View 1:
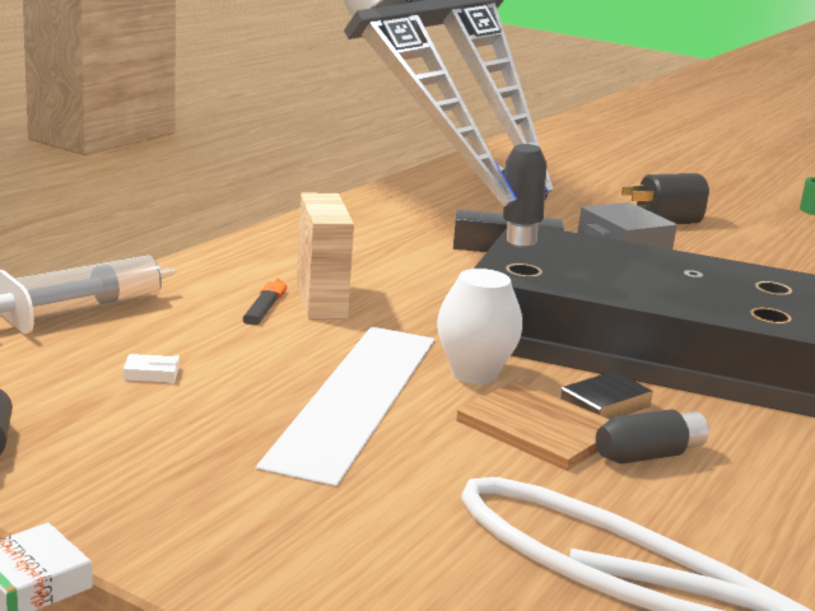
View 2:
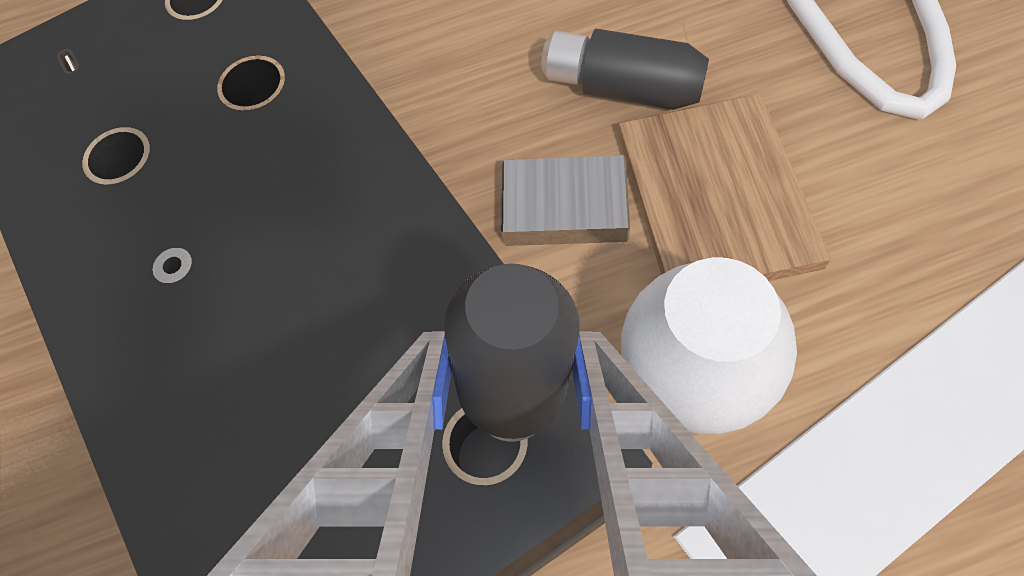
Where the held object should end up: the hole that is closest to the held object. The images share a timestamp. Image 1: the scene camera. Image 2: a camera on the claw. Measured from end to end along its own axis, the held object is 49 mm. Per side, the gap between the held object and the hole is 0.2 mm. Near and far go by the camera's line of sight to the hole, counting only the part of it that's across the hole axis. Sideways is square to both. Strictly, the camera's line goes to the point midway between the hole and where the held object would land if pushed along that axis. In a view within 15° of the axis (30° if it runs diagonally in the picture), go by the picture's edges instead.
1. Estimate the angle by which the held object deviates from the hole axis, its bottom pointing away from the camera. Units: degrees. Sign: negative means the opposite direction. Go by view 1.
3
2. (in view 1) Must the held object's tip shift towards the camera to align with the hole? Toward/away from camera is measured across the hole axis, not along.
No
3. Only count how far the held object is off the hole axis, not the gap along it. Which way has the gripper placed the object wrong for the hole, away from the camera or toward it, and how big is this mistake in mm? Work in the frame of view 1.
Toward the camera, 7 mm.
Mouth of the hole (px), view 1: [524, 269]
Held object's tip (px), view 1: [521, 244]
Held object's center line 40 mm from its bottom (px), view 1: [526, 165]
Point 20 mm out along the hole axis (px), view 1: [528, 231]
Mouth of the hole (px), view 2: [484, 441]
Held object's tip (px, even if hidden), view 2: [511, 406]
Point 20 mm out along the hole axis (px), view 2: [472, 415]
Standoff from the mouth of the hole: 16 mm
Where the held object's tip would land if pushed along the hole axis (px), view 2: [518, 427]
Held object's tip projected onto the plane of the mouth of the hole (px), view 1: [517, 274]
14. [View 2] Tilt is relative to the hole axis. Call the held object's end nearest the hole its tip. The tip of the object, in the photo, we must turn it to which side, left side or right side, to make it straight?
right
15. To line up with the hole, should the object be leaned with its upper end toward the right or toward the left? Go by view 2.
Its upper end should be leaned toward the left.
